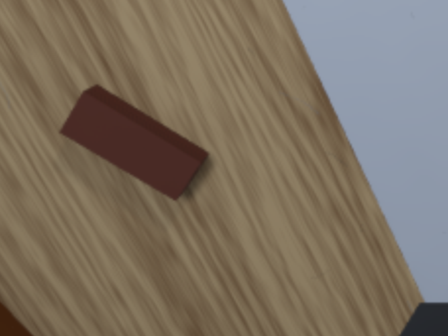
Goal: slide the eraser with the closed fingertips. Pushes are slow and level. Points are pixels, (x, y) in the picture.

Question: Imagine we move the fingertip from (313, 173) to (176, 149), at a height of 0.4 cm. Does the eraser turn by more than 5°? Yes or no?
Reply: No
